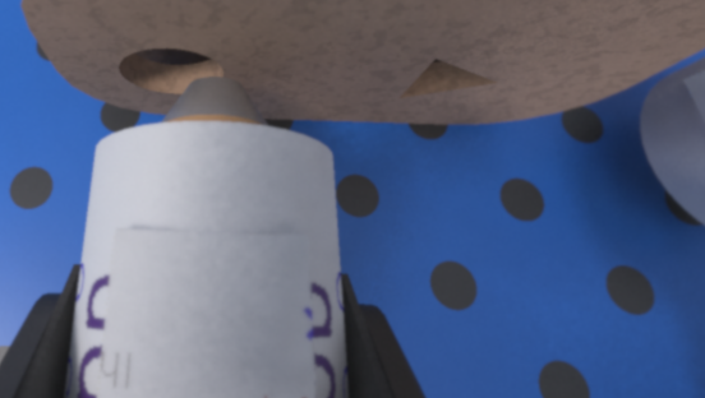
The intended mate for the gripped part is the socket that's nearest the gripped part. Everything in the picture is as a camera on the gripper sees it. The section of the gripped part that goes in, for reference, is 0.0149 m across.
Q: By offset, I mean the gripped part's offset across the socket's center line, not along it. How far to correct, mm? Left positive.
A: 6.5 mm
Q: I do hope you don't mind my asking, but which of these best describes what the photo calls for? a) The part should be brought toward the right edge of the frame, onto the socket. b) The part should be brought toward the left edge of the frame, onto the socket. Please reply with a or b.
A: b
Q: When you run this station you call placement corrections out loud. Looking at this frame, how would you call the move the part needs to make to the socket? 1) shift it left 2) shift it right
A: 1
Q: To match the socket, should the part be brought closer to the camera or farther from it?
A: Farther
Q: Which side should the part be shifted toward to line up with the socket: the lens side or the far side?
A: the far side
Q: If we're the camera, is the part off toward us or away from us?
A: toward us
